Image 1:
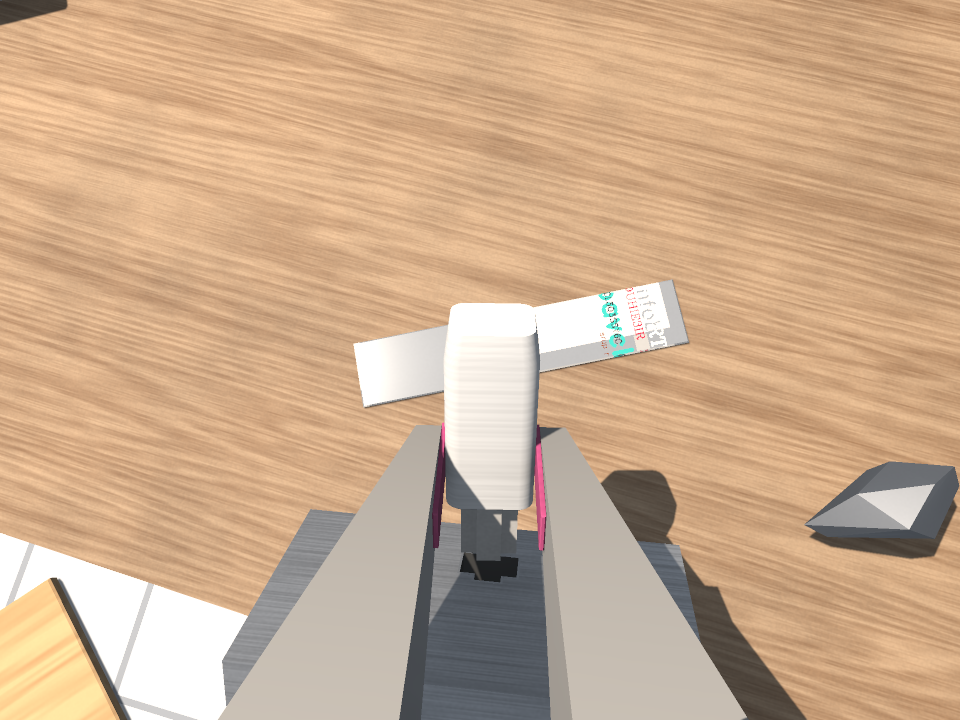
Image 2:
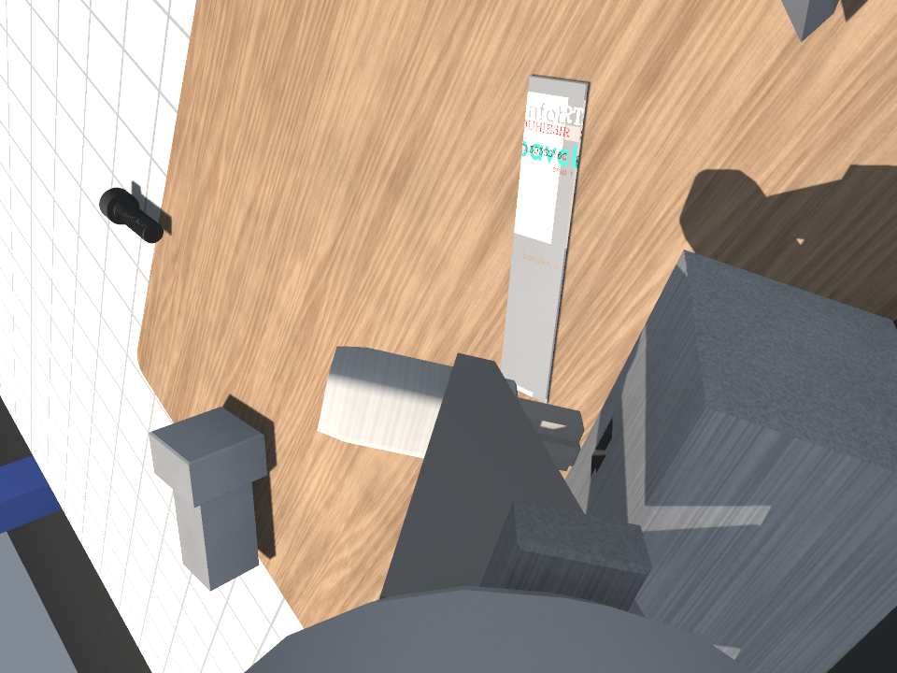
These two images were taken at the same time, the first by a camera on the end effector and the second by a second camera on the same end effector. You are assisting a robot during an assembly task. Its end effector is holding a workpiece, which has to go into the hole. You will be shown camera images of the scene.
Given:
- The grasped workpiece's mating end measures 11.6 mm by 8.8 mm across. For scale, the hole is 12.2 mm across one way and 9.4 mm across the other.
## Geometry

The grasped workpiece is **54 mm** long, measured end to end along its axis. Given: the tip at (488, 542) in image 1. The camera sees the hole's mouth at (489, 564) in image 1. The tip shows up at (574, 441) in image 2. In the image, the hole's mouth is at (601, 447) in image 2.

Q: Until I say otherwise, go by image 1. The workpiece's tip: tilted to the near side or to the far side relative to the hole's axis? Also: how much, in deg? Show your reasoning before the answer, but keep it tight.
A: If it were straight, the workpiece would be seen about 56° from end-on
It's seen about 47° from end-on
Its tail end leans 56 - 47 = 9° to the near side, so its tip points to the far side
Final answer: far side, 9°
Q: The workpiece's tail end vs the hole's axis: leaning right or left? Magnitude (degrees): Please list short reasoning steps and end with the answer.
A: Tip at (488, 542)
50 mm back along its center line: (492, 337)
If it were straight, that would be at (500, 321)
The difference has a component of 7.5 px left
At about 5.35 px/mm, that's 7.5 / 5.35 = 1.4 mm
Its tail end leans asin(1.4 / 50) = 2° that way, so its tip points right
Final answer: left, 2°
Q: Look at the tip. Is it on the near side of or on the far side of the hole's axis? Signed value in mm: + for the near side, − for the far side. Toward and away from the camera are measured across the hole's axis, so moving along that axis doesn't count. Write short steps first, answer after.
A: Image 1: tip at (488, 542), hole at (489, 564)
Image 2: tip at (574, 441), hole at (601, 447)
Let g be the gap along the axis, d the offset away from image 1's camera, and s the offset to the right in image 1
s ≈ -0.4 mm
In image 1 it looks 4.5 mm out along the axis: 0.81 g + 0.58 d = 4.5
In image 2 it looks 0.8 mm across the axis (down is positive): -0.57 d - 0.82 s = 0.8
Solving: g = 6.1 mm, d = -0.8 mm
Final answer: +0.8
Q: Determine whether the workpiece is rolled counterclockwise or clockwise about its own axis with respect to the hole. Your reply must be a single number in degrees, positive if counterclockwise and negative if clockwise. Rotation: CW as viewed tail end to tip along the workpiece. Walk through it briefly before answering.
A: Across its tip, its midline runs from (461, 542) to (515, 543)
Matched to the hole, that would run from (461, 540) to (515, 545)
So it's rolled about 5° counterclockwise
Final answer: +5
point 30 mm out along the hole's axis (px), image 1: (496, 441)
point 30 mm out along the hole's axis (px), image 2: (470, 401)
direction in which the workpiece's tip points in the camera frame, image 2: [0.97, 0.22, 0.10]
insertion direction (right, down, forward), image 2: [0.95, 0.32, -0.02]
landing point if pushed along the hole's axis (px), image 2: (600, 450)
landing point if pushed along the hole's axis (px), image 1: (487, 566)
